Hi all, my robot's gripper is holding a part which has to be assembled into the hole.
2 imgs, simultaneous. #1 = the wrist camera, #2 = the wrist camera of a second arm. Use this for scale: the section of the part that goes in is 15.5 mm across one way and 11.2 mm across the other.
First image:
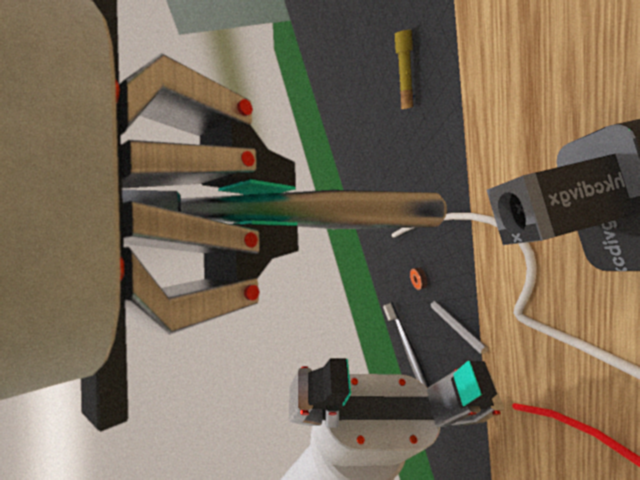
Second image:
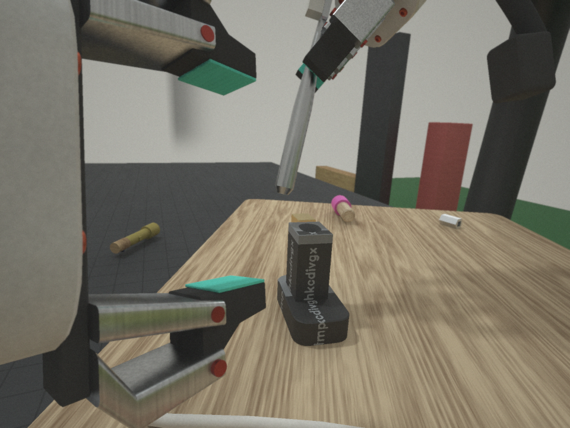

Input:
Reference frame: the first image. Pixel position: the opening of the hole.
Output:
(511, 213)

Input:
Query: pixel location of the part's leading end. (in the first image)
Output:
(441, 210)

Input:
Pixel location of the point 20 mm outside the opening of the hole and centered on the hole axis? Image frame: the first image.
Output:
(468, 224)

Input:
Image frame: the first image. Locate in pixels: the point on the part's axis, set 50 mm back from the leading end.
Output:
(341, 209)

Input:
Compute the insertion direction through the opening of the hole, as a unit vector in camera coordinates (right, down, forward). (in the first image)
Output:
[0.96, -0.24, 0.16]

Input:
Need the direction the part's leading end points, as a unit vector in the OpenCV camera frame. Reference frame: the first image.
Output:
[0.93, -0.03, 0.37]

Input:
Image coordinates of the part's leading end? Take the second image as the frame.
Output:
(282, 193)

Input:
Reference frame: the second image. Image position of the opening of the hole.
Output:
(309, 227)

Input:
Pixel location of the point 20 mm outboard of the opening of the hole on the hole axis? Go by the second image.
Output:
(311, 196)

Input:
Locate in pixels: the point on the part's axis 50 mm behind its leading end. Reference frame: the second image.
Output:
(300, 115)

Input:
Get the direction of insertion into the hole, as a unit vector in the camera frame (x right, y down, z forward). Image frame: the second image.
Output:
[-0.04, 0.96, 0.27]

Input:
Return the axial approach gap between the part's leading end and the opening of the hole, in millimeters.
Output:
20.0 mm

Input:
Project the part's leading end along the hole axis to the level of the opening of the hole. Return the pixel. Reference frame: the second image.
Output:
(281, 224)

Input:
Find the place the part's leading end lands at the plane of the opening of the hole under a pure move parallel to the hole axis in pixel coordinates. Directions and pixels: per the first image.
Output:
(479, 200)

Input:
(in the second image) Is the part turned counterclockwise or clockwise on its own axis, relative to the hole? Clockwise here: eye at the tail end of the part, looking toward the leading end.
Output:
clockwise

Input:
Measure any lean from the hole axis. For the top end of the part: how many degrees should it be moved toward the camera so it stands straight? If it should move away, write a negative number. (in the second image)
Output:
+14°

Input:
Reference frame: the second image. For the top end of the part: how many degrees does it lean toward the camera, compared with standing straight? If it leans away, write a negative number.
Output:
-14°

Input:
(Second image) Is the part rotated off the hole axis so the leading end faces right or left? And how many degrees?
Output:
left, 10 degrees

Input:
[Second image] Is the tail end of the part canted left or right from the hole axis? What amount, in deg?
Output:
right, 10 degrees

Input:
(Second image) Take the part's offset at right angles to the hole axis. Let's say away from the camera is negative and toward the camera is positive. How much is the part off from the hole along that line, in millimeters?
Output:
-4.6 mm

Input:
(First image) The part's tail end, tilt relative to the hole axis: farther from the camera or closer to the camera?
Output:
closer
